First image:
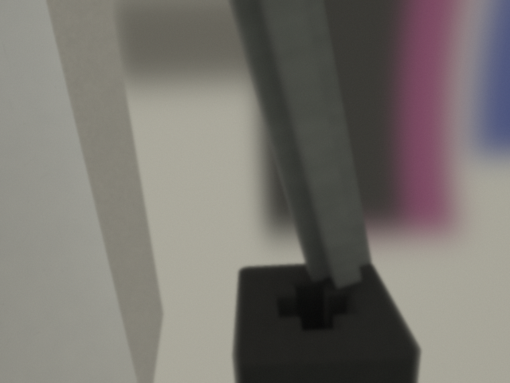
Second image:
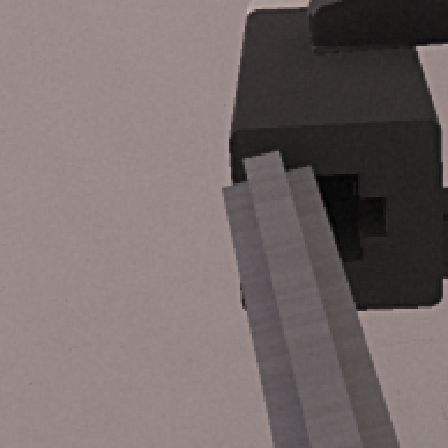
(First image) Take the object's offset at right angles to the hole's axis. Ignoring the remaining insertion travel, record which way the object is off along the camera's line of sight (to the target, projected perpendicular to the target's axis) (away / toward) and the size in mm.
Away, 7.6 mm
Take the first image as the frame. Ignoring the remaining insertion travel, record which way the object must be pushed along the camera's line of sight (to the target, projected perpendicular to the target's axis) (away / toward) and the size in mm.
Toward, 7.6 mm
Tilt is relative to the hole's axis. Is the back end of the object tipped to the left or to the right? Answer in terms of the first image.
left
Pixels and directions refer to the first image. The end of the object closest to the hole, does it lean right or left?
It leans right.
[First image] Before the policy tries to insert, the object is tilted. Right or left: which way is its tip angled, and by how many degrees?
Right, 11.1 degrees
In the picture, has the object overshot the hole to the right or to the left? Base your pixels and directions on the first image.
It has overshot to the right.
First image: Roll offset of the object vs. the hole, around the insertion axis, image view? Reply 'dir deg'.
ccw 7.7
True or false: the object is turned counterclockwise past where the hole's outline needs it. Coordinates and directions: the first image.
True
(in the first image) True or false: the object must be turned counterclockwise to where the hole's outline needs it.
False
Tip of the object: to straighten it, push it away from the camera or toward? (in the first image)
Toward
